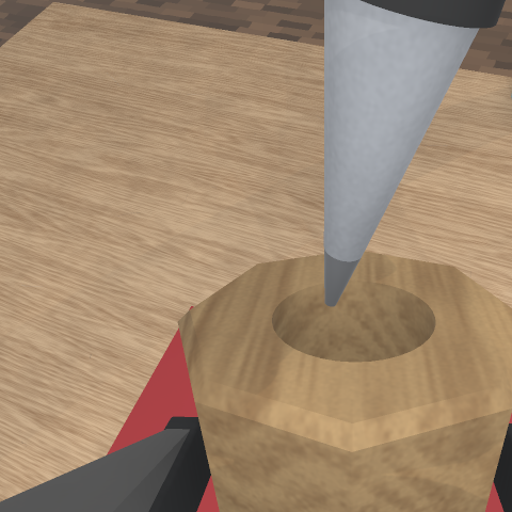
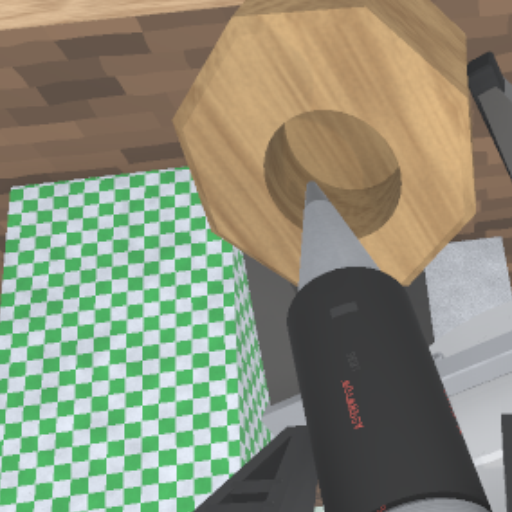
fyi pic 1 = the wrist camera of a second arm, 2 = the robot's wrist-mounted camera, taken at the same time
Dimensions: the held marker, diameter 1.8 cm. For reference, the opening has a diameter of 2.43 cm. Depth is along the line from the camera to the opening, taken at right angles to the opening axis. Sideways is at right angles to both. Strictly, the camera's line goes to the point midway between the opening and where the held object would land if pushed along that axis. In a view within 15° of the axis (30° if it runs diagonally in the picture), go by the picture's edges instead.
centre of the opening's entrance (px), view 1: [353, 316]
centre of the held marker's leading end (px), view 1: [330, 302]
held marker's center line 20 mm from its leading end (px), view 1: [361, 175]
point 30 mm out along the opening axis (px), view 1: [357, 82]
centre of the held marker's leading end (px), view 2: [311, 185]
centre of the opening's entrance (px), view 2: [333, 179]
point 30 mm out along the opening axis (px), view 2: [308, 268]
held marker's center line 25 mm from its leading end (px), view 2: [335, 267]
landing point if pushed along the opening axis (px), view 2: [312, 182]
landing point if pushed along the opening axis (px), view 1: [330, 311]

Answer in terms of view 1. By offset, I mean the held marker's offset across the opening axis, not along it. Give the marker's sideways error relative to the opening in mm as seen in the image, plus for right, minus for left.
-3.5 mm

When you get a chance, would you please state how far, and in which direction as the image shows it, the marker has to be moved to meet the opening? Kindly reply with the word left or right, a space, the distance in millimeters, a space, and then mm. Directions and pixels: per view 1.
right 3.5 mm

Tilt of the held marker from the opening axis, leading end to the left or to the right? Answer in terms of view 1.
left

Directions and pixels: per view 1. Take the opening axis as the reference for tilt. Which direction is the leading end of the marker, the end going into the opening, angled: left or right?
left

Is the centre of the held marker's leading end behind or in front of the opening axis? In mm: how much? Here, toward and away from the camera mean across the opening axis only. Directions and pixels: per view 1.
behind, 1.4 mm

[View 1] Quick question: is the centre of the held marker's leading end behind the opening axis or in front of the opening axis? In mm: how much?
behind, 1.4 mm

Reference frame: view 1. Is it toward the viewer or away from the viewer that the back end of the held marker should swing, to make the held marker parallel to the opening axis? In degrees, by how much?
away, 12°

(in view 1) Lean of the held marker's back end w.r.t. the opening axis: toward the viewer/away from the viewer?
toward
